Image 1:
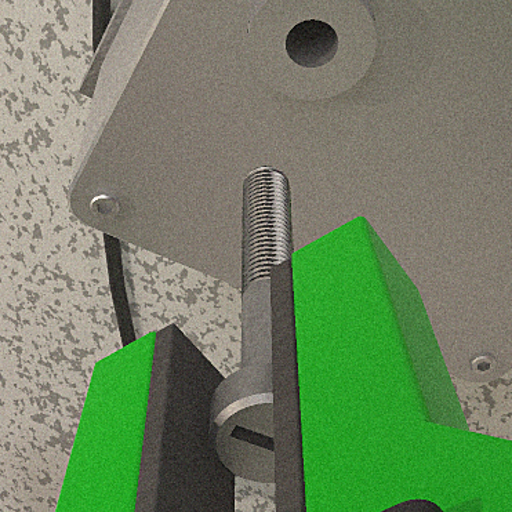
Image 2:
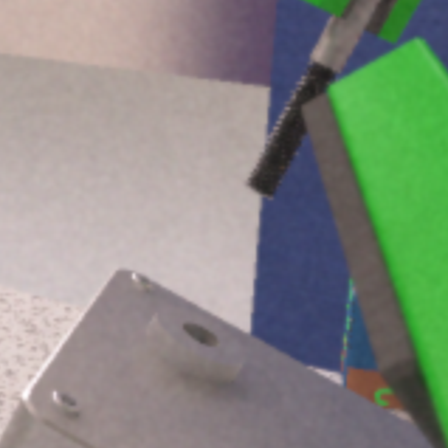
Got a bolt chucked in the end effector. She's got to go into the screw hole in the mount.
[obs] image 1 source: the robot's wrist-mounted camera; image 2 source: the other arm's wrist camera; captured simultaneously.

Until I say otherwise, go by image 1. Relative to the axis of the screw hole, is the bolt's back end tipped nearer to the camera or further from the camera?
nearer
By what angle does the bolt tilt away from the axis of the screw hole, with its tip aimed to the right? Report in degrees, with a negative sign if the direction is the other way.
-1
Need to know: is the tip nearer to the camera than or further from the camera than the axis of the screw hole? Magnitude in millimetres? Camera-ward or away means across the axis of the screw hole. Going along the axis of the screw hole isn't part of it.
further, 3 mm
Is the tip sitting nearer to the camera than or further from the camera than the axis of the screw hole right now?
further
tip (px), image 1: (266, 185)
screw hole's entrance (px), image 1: (311, 44)
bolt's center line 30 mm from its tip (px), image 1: (270, 373)
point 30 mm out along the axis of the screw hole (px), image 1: (319, 187)
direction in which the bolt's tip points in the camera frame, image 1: [0.00, -0.59, 0.81]
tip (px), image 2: (258, 191)
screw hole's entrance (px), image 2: (201, 334)
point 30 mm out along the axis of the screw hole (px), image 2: (295, 170)
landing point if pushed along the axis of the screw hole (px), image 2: (177, 334)
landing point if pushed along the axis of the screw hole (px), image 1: (268, 64)
